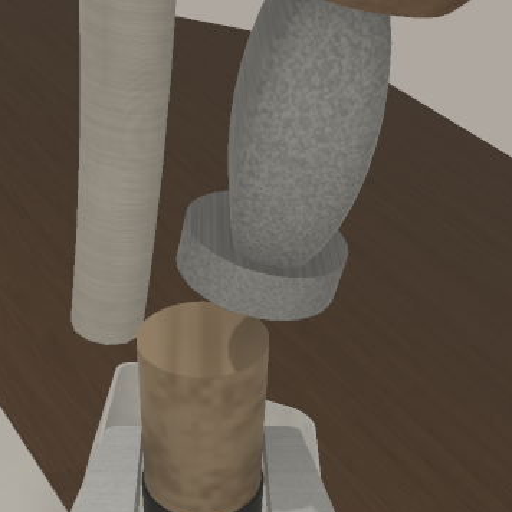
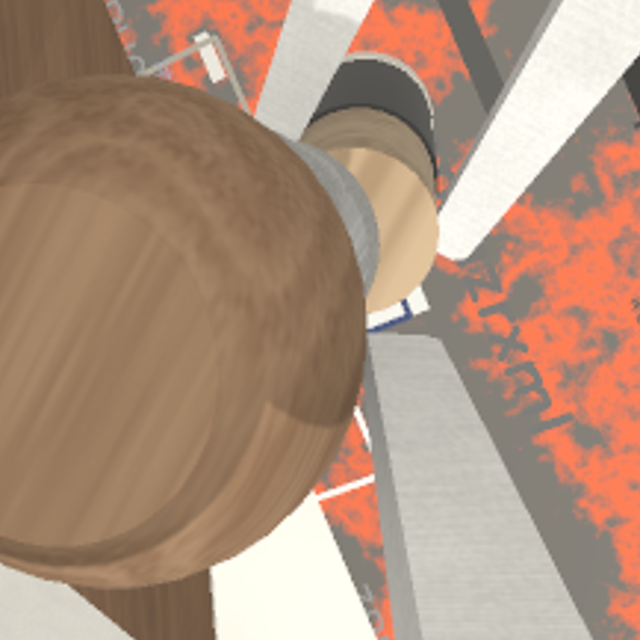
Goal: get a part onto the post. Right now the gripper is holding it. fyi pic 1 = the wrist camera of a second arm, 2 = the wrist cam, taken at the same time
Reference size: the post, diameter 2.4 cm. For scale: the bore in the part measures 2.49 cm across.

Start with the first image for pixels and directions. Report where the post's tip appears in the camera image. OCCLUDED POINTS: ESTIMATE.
(202,337)

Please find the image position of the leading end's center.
(255,274)

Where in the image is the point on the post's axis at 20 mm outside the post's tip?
(202,237)

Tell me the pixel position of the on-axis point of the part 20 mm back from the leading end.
(285,168)

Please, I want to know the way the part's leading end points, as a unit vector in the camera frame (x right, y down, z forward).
[-0.20, 0.74, 0.64]

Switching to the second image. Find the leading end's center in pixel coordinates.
(275,244)

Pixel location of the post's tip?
(352,232)

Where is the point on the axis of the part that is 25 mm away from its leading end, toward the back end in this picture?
(227,269)

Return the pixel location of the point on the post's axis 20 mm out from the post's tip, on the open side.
(348,268)

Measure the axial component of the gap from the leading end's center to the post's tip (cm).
1.07

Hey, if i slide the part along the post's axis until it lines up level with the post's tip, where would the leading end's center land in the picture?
(280,226)

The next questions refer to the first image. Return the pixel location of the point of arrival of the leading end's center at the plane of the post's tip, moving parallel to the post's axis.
(253,325)

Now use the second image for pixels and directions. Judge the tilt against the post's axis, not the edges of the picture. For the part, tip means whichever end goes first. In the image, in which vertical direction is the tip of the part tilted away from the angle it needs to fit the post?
Down

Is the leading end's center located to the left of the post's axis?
yes

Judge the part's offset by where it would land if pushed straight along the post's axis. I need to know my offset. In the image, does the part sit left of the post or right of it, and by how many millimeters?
Left of it, 10.1 mm

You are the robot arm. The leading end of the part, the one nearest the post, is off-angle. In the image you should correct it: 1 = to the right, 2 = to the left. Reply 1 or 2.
2

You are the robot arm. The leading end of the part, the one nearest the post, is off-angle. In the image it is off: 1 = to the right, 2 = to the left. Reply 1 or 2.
1

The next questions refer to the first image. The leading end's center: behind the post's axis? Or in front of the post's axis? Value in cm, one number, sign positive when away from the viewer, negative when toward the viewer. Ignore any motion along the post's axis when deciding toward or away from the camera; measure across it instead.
+0.43
